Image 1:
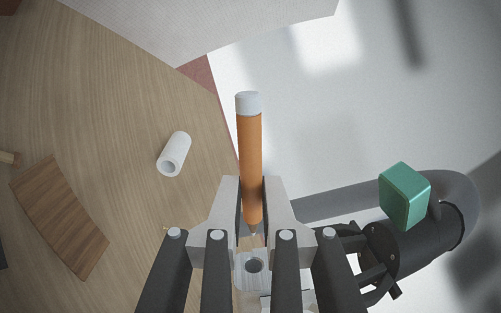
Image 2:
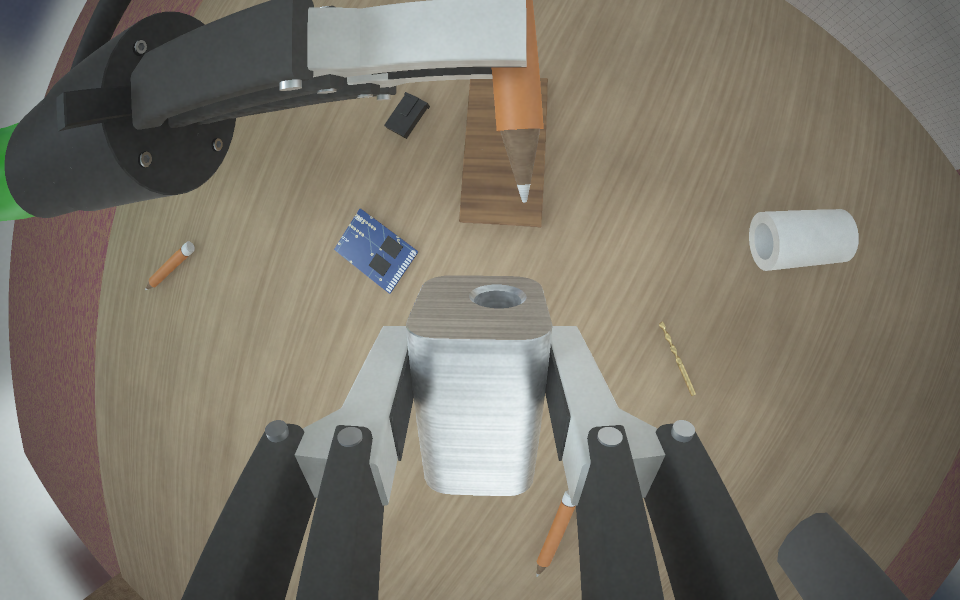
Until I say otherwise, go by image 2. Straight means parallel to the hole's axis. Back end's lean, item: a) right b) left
b
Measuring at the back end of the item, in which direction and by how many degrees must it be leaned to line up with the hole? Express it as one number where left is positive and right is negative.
-4.7°
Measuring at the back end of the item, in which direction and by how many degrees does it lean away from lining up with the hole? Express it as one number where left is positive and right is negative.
+4.7°
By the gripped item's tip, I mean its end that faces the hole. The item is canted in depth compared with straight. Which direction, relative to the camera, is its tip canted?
Toward the camera
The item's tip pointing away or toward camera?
toward
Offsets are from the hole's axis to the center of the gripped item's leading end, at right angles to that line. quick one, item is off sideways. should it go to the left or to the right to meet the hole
to the left
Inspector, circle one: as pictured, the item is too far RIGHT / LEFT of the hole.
Right
